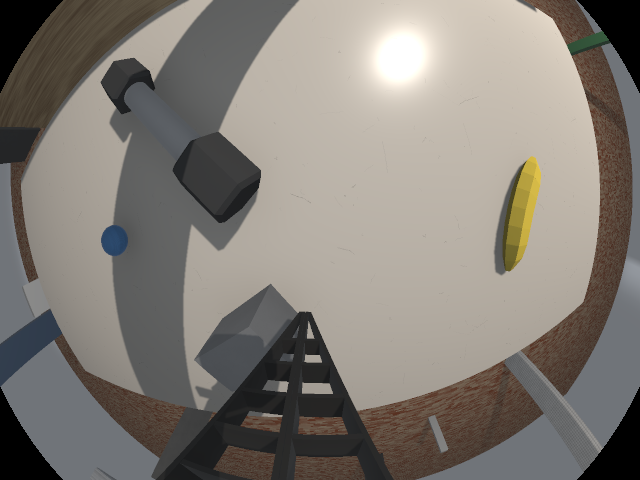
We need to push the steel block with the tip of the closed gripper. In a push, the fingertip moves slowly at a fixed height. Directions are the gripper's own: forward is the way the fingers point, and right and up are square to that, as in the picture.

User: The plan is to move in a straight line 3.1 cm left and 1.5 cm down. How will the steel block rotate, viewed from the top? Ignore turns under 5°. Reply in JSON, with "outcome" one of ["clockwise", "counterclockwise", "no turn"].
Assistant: {"outcome": "counterclockwise"}

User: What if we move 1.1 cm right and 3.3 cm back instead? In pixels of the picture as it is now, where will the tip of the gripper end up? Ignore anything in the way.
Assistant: (322, 353)

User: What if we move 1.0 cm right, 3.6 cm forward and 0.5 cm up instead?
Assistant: (322, 283)

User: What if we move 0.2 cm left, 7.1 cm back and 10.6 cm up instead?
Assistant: (261, 37)
